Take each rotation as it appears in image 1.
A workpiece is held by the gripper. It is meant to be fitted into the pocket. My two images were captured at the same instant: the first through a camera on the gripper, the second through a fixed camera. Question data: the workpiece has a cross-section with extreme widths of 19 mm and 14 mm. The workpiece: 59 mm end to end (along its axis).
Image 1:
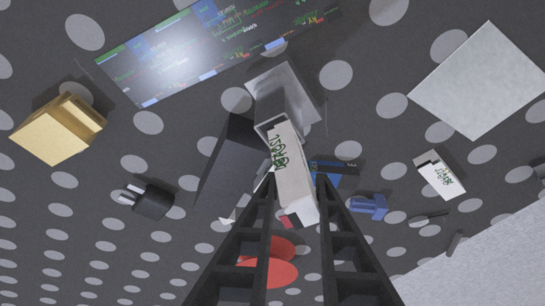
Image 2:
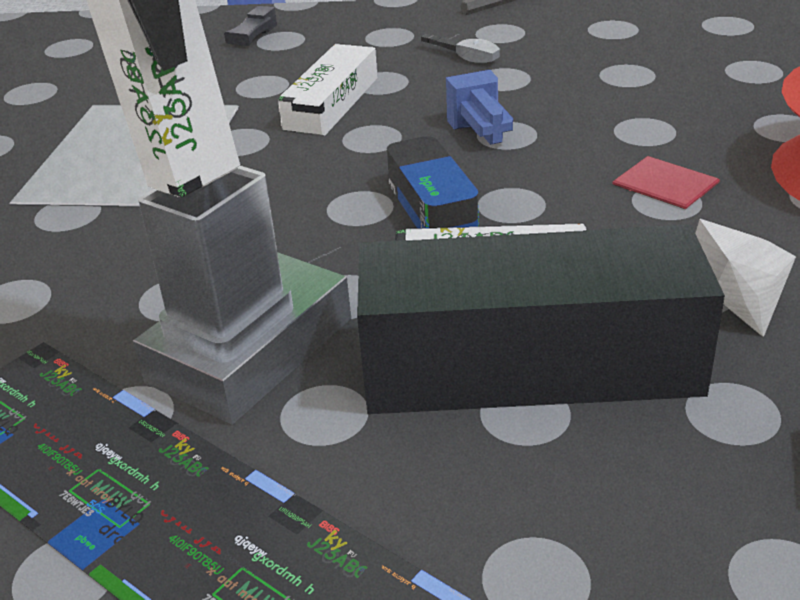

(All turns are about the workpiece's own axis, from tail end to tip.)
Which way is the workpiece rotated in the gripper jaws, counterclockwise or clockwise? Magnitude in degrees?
Counterclockwise, 20°
